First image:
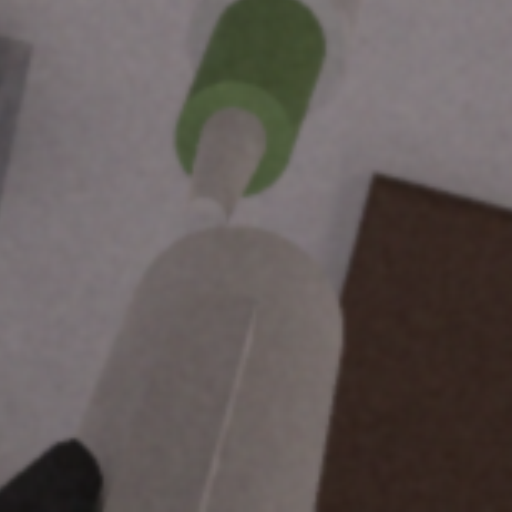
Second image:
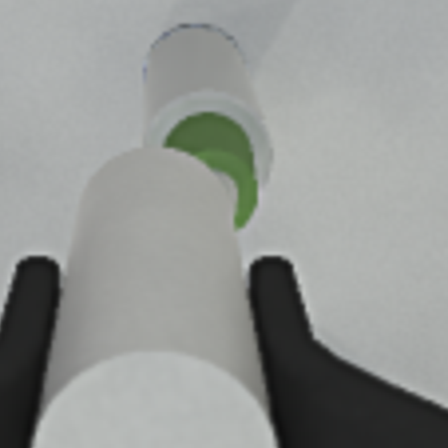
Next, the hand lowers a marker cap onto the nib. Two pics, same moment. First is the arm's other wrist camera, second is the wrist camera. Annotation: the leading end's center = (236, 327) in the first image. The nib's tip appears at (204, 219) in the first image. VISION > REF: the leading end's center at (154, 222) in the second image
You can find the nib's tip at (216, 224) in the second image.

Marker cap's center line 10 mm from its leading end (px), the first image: (204, 436)
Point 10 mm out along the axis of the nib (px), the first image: (169, 311)
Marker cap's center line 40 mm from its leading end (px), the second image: (154, 393)
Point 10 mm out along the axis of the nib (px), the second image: (221, 256)
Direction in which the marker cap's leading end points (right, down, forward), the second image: [0.00, -0.23, 0.97]
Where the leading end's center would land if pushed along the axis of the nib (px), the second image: (154, 211)
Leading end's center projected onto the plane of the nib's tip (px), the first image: (246, 293)
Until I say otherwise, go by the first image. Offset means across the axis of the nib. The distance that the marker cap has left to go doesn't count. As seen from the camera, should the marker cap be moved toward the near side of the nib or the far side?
near
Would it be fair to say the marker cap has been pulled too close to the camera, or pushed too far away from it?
pushed
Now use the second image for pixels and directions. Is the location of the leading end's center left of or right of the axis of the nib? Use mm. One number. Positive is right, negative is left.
-5.9
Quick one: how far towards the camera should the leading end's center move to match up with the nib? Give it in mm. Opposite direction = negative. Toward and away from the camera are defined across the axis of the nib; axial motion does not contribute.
-1.7
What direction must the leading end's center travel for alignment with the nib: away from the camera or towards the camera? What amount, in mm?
Away, 1.7 mm
